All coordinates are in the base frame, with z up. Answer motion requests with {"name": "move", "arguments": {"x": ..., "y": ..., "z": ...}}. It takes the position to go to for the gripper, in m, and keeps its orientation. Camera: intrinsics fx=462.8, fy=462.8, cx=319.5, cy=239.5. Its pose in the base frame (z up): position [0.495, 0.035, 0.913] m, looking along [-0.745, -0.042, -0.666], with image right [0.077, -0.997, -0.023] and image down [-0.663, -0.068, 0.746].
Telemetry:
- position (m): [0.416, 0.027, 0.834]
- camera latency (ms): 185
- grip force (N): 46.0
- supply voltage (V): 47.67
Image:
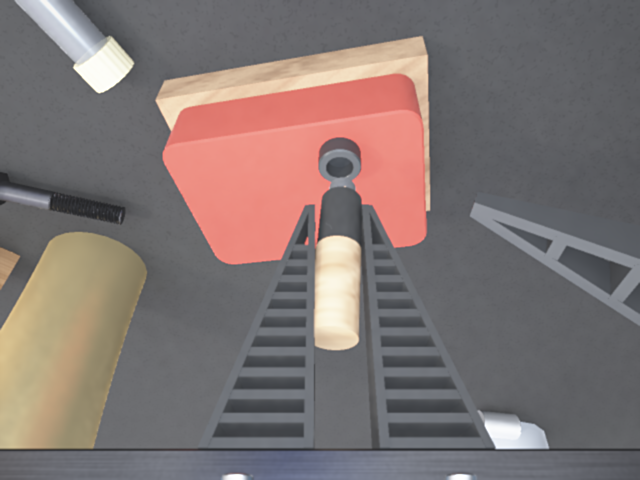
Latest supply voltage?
47.67 V
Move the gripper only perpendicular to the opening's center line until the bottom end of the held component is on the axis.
{"name": "move", "arguments": {"x": 0.412, "y": 0.027, "z": 0.834}}
